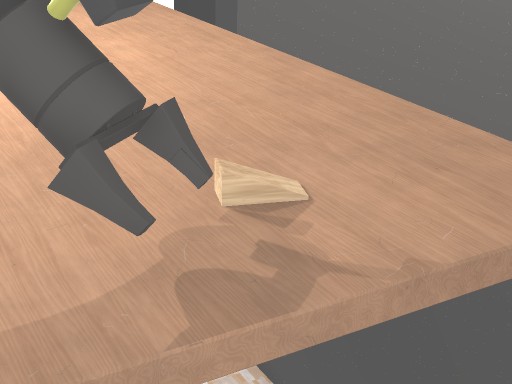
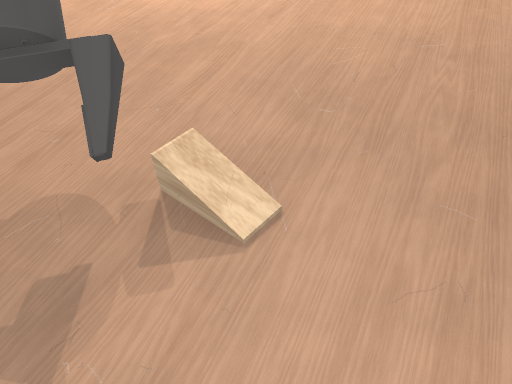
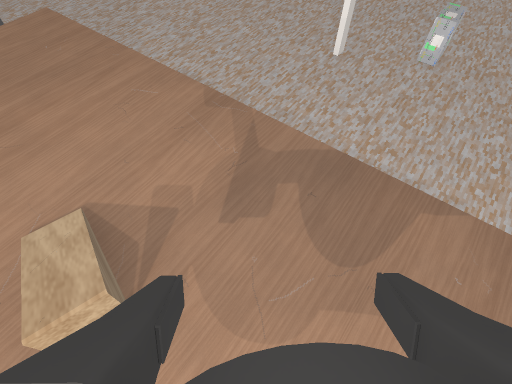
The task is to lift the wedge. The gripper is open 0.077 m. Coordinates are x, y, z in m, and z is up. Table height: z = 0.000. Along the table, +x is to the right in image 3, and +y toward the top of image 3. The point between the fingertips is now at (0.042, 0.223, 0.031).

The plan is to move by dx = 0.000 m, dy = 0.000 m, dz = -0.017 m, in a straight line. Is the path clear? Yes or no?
Yes

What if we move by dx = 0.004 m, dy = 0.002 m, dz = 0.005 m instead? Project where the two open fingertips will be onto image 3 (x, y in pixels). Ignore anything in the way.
(192, 280) and (387, 278)
